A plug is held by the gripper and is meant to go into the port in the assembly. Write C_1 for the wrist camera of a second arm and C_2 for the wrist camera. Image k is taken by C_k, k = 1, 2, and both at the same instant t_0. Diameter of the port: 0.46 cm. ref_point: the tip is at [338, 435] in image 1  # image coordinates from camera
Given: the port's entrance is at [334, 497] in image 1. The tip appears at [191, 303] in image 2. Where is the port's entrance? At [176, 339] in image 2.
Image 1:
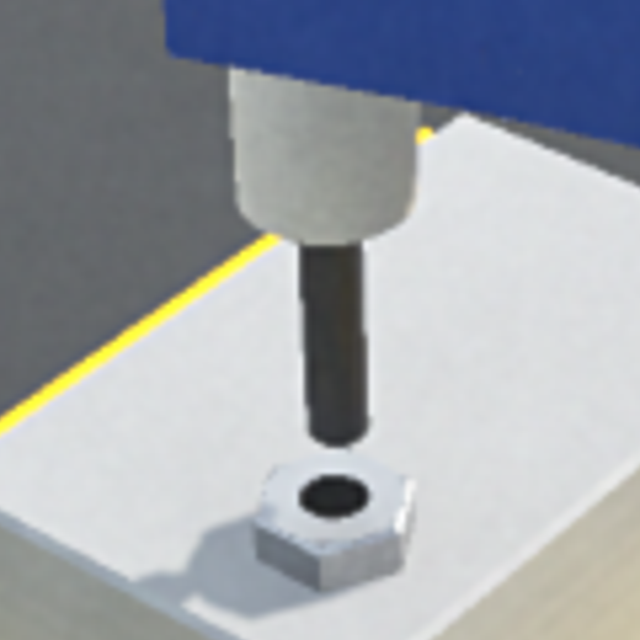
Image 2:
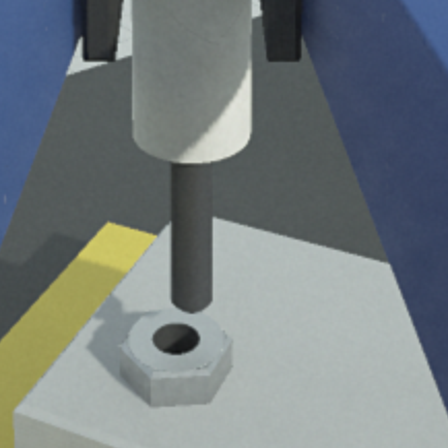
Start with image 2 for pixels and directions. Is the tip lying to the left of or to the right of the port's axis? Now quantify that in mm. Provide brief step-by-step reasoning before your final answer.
Tip at [191, 303], port at [176, 339]
Gap along the axis ≈ 3.8 mm
Pushed straight in, it lands at [191, 339]
Its miss has a component of 15.3 px to the right
Scale that way ≈ 10.41 px/mm
Offset = 15.3 / 10.41 = 1.5 mm
Final answer: 1.5 mm right
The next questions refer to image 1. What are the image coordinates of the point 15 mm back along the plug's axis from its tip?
[330, 235]
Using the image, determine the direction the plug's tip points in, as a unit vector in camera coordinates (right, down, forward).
[0.02, 0.72, 0.69]
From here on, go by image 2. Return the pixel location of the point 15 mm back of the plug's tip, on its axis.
[191, 161]
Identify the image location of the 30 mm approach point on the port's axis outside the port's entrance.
[175, 49]
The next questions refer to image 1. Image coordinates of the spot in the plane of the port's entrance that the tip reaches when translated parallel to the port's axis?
[340, 483]
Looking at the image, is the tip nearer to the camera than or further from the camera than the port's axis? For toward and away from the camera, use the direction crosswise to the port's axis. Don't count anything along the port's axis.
Further
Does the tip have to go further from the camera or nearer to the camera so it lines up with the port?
Nearer
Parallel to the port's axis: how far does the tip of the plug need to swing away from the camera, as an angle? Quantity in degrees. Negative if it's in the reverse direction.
0
